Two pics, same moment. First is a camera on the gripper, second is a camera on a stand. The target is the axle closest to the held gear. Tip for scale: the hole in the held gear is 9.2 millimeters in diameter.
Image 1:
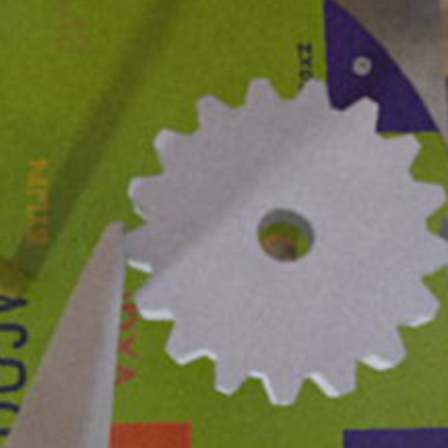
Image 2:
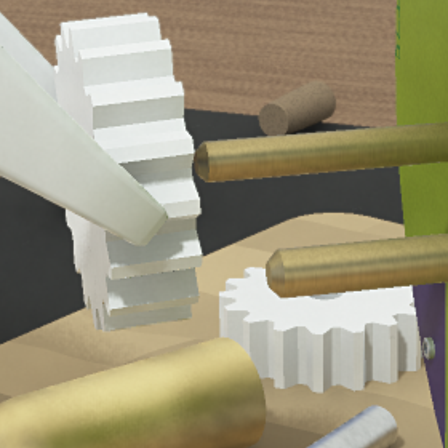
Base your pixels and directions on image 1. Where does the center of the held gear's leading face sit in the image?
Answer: [281, 248]
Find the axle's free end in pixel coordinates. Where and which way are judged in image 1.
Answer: [278, 252]
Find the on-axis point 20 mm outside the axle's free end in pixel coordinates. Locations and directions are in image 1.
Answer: [290, 236]
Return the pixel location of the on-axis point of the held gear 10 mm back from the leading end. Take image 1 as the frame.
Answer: [284, 238]
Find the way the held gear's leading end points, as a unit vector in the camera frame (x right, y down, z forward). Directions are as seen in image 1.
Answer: [0.01, 0.24, 0.97]
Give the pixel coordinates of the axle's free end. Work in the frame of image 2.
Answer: [196, 162]
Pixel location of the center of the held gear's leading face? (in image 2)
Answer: [165, 165]
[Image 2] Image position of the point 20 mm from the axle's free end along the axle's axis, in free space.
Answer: [78, 172]
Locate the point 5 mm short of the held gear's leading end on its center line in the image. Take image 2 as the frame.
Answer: [136, 169]
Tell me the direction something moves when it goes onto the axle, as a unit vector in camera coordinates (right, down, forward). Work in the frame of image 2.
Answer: [0.98, -0.06, 0.21]
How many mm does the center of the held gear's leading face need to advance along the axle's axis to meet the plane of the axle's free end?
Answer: 5.2 mm
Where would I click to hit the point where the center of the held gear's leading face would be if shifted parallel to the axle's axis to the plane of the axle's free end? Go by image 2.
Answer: [196, 162]
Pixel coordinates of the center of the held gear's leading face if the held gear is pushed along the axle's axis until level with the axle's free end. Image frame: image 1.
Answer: [278, 252]
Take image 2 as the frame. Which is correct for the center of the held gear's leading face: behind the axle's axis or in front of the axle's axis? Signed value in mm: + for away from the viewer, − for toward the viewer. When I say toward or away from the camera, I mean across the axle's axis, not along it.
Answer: 0.0
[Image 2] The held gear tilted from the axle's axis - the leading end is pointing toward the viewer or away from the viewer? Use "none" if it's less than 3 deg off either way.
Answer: none
